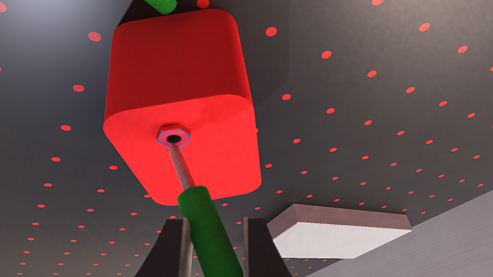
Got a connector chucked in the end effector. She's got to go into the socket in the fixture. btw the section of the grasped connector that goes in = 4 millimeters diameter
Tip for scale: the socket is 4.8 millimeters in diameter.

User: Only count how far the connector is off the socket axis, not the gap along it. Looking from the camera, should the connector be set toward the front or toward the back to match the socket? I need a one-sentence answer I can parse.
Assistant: It should be set toward the front.

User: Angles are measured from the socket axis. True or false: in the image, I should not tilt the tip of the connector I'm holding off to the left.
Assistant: True

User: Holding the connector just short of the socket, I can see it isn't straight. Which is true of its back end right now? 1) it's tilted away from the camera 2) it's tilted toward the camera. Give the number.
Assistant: 2

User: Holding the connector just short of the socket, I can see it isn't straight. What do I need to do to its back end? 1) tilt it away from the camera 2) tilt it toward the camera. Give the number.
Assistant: 1

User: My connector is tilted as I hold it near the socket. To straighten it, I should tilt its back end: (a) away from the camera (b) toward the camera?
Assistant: a
